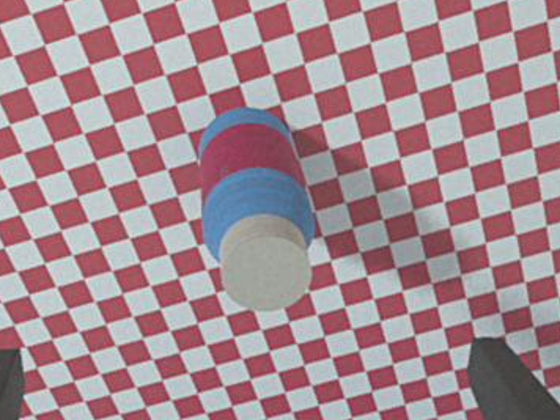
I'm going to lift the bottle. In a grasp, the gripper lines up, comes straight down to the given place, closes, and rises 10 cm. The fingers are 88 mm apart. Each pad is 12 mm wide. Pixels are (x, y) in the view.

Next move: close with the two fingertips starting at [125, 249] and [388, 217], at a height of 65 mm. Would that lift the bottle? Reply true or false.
true
